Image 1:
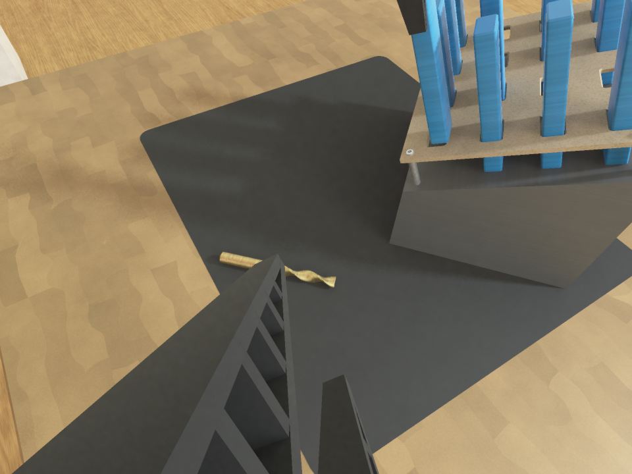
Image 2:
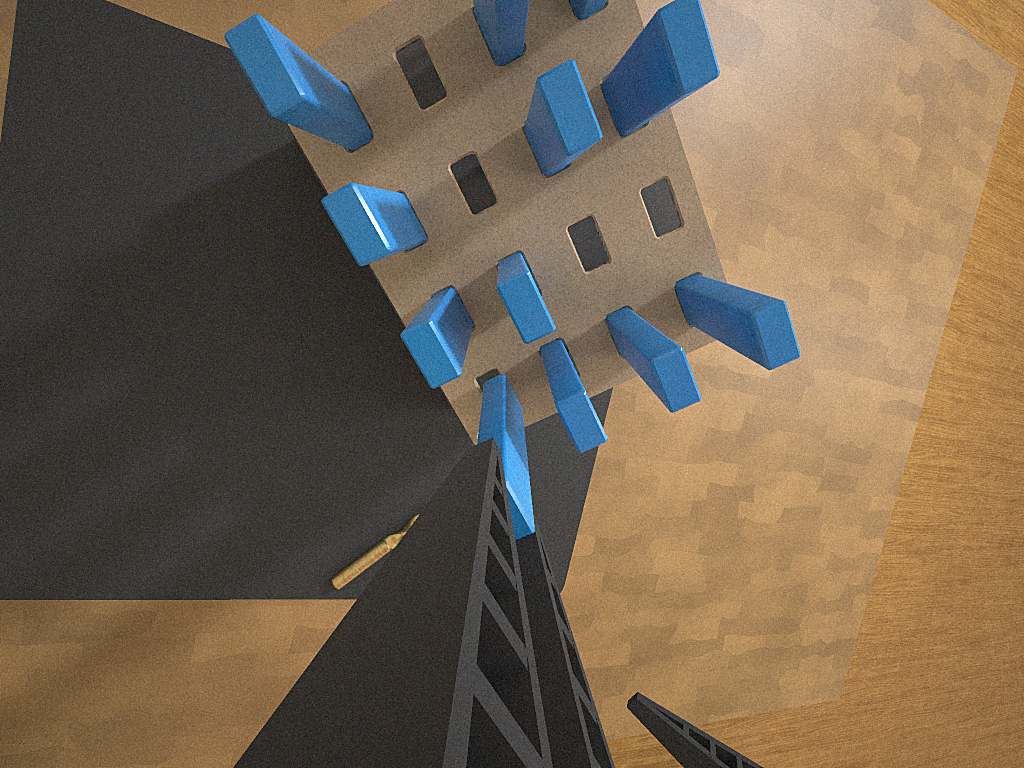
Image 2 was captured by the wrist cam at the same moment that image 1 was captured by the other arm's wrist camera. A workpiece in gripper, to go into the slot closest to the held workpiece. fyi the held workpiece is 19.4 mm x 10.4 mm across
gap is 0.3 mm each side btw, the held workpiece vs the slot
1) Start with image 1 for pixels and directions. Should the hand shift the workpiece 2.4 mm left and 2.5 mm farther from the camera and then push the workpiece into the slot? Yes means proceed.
Yes. It's already straight, so go ahead.
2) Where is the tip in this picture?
(441, 134)
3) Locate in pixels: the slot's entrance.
(438, 135)
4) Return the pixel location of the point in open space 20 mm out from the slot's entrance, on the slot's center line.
(433, 108)
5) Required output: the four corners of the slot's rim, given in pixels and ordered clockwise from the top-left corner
(431, 126), (449, 125), (445, 144), (426, 146)
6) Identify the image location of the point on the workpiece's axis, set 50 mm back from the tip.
(429, 57)
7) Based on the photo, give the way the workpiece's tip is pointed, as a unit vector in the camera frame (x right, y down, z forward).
[0.34, 0.65, 0.68]
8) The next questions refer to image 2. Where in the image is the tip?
(503, 395)
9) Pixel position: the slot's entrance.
(495, 393)
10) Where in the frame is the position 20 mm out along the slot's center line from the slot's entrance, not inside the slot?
(494, 410)
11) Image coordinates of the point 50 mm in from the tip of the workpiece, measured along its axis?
(503, 448)
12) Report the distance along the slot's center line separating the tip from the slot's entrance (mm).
1.9 mm
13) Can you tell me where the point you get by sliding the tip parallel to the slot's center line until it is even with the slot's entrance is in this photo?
(503, 394)
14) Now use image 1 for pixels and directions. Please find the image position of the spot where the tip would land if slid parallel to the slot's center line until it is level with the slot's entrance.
(442, 137)
